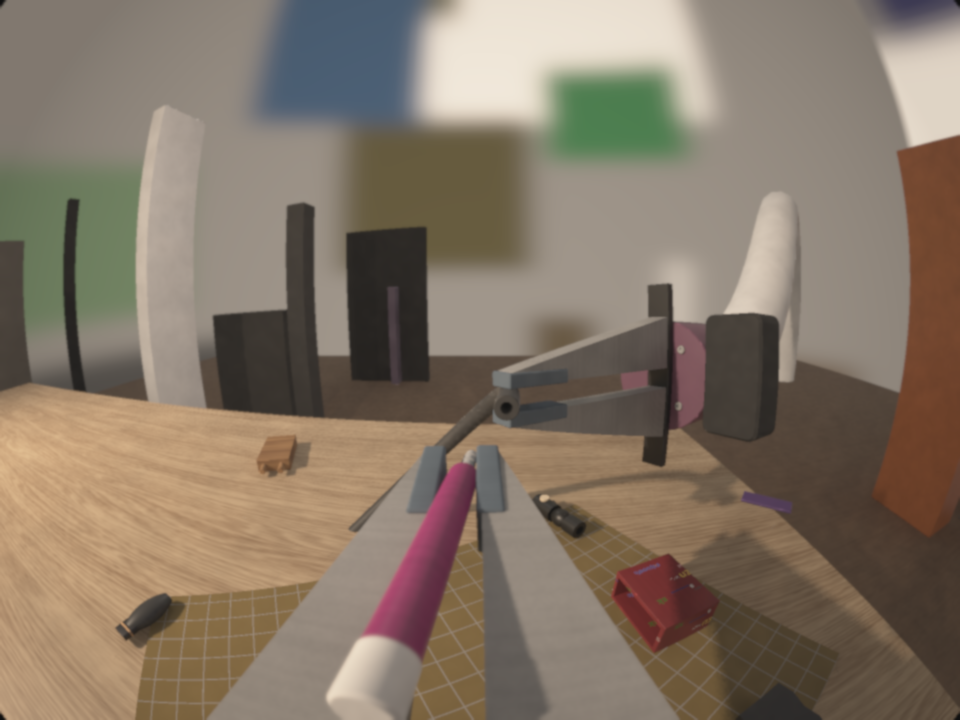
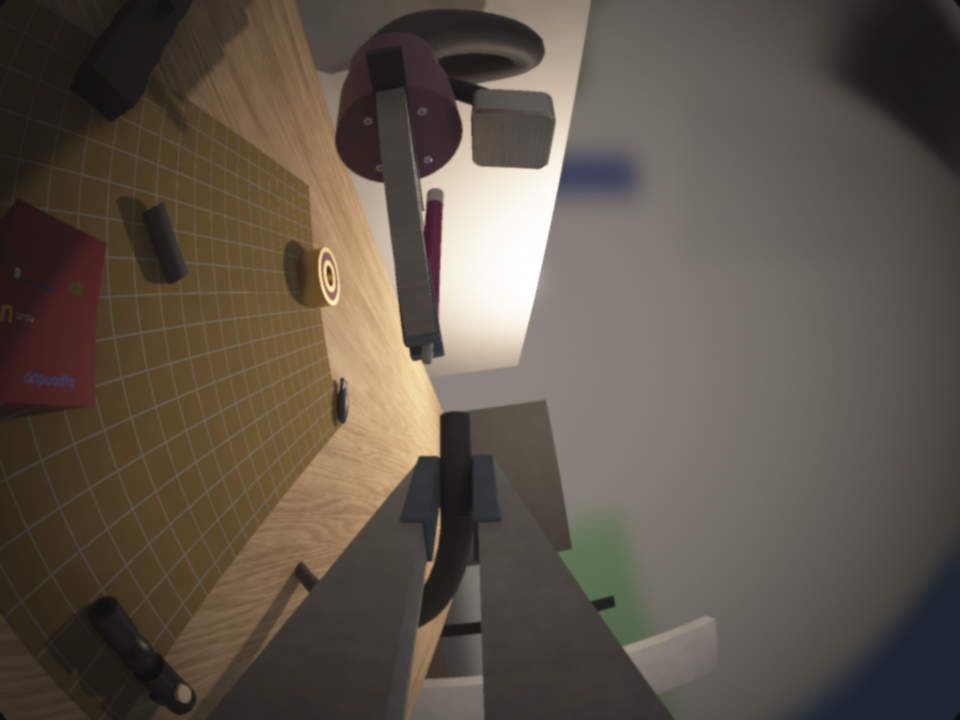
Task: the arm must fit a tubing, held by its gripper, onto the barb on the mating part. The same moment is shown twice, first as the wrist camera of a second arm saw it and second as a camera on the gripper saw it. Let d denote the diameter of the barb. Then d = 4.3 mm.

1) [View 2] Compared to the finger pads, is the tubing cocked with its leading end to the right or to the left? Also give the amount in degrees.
0 degrees
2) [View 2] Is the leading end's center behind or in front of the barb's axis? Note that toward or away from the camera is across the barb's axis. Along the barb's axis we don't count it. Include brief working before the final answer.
View 2: leading end at (455, 415), barb at (426, 362)
View 1: leading end at (506, 408), barb at (471, 454)
Let g be the gap along the axis, d the offset away from view 2's camera, and s the offset to the right in view 2
s ≈ 9.3 mm
In view 2 it looks 15.5 mm out along the axis: 0.91 g + 0.41 d - 0.02 s = 15.5
In view 1 it looks 5.5 mm across the axis (right is positive): -0.89 d - 0.45 s = 5.5
Solving: g = 22.1 mm, d = -10.9 mm
Answer: in front
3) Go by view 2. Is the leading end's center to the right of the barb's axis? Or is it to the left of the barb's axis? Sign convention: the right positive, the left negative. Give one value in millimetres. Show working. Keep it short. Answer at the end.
Leading end at (455, 415), barb at (426, 362)
Gap along the axis ≈ 22.0 mm
Pushed straight on, it lands at (454, 349)
Its miss has a component of 27.8 px to the right
Scale that way ≈ 2.98 px/mm
Offset = 27.8 / 2.98 = 9.3 mm
Answer: 9.3
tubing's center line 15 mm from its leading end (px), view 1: (507, 400)
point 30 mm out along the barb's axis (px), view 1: (481, 429)
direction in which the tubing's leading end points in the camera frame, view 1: [-0.11, 0.08, -0.99]
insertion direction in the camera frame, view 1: [-0.11, 0.08, -0.99]
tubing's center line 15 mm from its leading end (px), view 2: (456, 464)
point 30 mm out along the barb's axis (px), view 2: (425, 448)
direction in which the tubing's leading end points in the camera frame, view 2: [-0.03, -0.91, 0.41]
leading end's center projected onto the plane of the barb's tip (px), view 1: (503, 423)
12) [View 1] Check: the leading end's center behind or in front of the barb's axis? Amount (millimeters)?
in front, 12.8 mm
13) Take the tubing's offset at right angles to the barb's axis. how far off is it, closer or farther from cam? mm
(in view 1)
closer, 12.8 mm
